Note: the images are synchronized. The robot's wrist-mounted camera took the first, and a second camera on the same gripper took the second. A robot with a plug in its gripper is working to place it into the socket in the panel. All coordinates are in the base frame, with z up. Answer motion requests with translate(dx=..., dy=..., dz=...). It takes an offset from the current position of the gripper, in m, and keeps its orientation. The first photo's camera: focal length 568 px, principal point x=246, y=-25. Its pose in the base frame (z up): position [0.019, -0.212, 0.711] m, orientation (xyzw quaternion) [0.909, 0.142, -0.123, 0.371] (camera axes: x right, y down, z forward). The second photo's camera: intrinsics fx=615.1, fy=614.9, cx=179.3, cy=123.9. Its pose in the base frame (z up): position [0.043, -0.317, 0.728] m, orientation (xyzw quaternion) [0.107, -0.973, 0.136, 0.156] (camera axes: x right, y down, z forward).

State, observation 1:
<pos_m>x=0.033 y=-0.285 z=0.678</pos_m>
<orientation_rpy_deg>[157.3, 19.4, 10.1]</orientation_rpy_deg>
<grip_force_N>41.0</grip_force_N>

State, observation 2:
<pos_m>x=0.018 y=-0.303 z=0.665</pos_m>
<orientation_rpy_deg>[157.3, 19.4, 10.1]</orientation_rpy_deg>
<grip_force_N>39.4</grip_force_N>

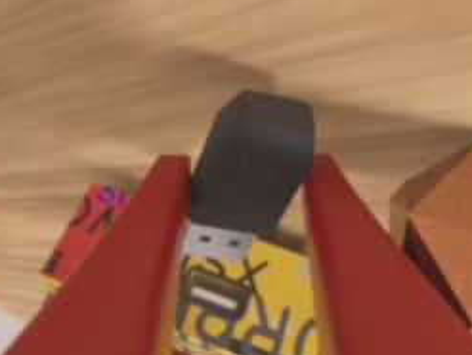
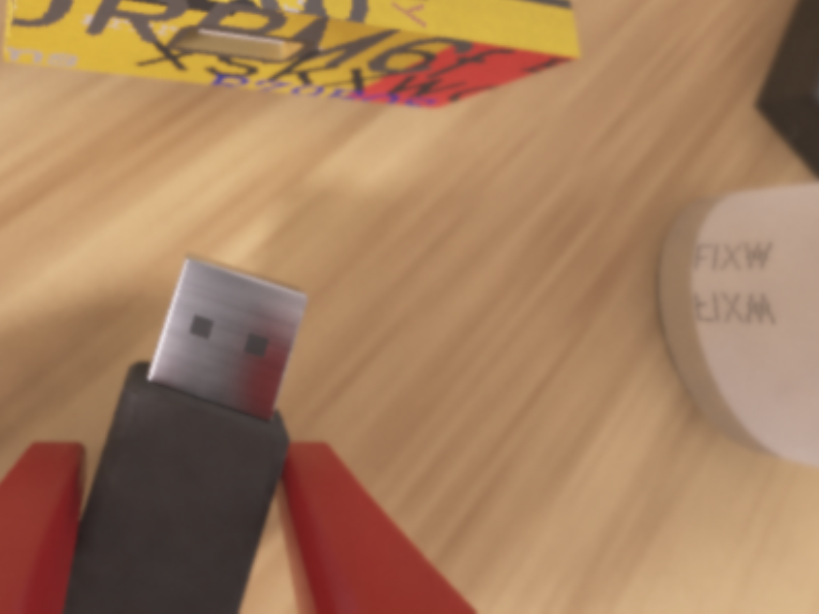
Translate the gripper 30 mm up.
translate(dx=0.000, dy=0.000, dz=0.030)
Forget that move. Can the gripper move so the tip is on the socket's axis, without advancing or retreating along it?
translate(dx=0.000, dy=0.000, dz=0.000)
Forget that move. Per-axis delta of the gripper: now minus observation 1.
x=-0.015 y=-0.018 z=-0.013
